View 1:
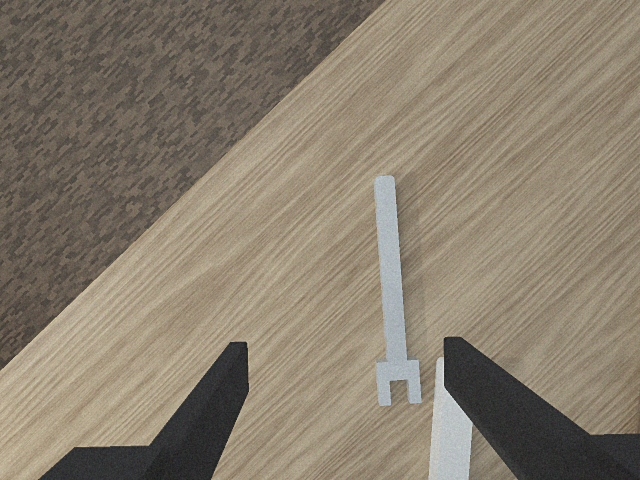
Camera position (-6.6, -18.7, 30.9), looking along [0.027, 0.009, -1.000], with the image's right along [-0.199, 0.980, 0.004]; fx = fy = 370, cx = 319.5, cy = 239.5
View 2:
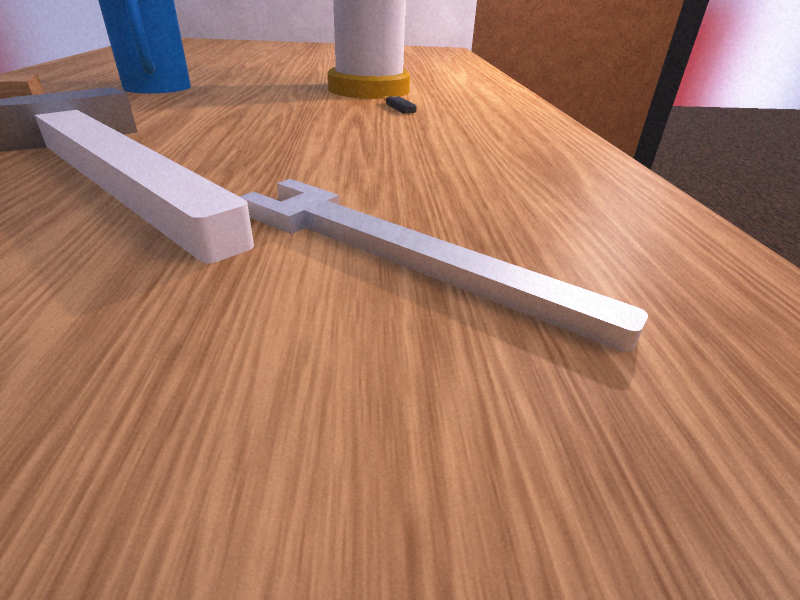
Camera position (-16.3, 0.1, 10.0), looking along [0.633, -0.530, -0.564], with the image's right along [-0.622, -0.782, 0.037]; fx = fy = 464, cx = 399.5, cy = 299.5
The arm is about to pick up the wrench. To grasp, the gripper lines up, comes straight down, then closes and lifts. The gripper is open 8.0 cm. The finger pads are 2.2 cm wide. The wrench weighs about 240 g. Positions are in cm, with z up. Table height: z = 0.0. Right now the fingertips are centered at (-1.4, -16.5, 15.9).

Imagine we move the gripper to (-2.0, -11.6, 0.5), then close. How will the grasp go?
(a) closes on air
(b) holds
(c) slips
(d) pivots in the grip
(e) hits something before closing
b

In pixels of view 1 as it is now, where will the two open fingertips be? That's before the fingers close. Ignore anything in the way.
(343, 303) and (440, 300)

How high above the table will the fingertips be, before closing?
0.5 cm
